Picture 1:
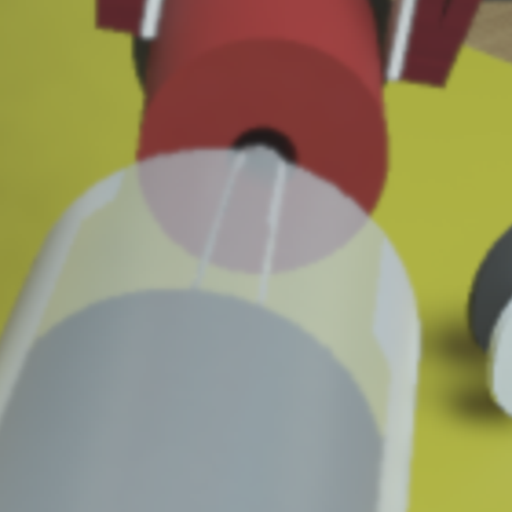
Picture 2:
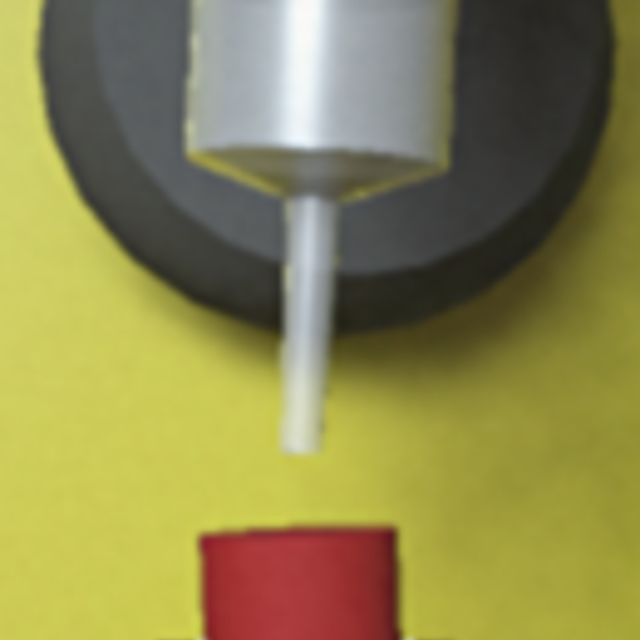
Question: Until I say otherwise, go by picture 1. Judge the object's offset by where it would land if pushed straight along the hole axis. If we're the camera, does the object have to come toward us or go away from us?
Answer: away from us

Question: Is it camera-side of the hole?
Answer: Yes.

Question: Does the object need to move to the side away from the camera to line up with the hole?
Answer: Yes

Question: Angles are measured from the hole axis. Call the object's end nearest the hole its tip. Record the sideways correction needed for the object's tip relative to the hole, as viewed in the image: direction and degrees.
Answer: Left, 5°

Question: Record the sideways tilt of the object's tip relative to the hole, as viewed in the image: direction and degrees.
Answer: Right, 5°
